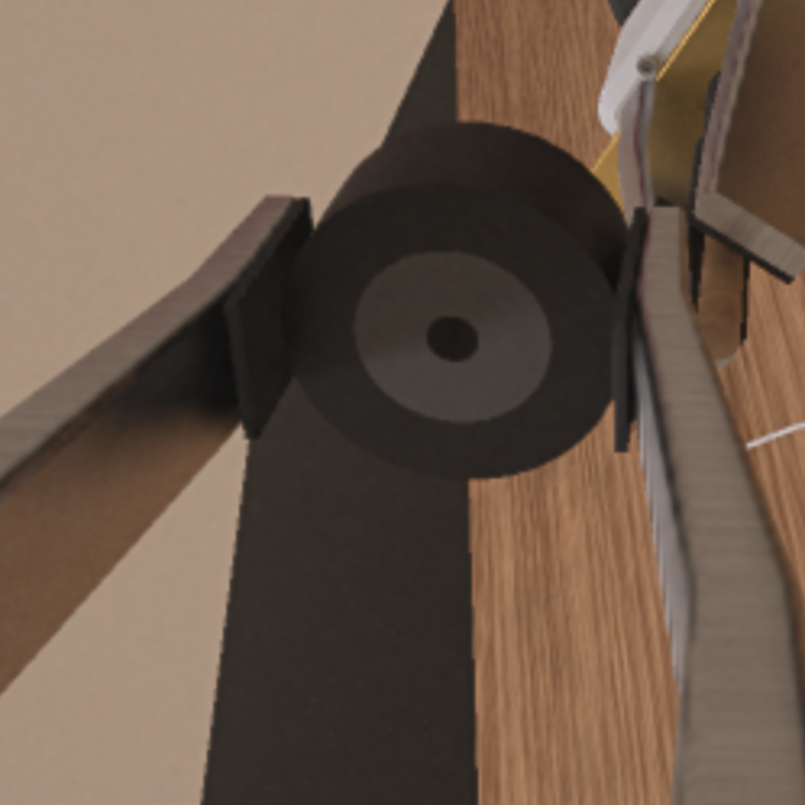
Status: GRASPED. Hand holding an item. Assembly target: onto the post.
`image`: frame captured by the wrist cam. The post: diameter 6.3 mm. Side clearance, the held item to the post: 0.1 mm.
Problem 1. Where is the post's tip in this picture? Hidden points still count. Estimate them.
(717, 340)

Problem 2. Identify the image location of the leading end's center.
(482, 264)

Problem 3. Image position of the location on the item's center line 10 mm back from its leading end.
(468, 300)

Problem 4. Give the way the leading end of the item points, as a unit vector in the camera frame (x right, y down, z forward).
[0.04, -0.44, 0.90]

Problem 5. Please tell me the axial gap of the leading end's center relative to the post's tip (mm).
0.2 mm

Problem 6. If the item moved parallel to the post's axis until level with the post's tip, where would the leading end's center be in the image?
(482, 264)

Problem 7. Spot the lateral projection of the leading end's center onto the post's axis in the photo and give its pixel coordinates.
(717, 341)

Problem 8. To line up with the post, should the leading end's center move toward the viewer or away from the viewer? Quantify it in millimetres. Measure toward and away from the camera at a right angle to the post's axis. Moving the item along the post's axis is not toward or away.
away, 3.7 mm

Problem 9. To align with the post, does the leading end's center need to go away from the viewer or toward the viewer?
away

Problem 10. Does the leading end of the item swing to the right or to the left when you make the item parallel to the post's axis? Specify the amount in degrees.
0°

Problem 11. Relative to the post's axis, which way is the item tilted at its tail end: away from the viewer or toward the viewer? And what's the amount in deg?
0°
